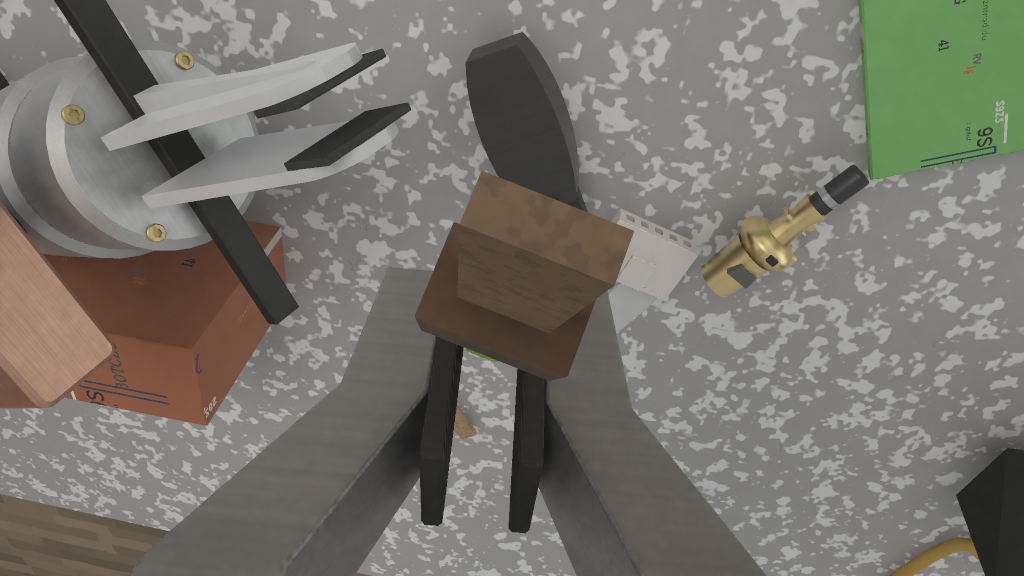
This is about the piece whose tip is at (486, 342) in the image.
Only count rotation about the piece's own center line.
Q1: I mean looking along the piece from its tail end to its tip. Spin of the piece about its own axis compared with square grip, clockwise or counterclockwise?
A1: clockwise
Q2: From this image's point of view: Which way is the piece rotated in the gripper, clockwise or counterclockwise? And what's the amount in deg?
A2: clockwise, 16°
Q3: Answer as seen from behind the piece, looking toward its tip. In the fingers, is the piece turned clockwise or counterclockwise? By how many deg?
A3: clockwise, 16°
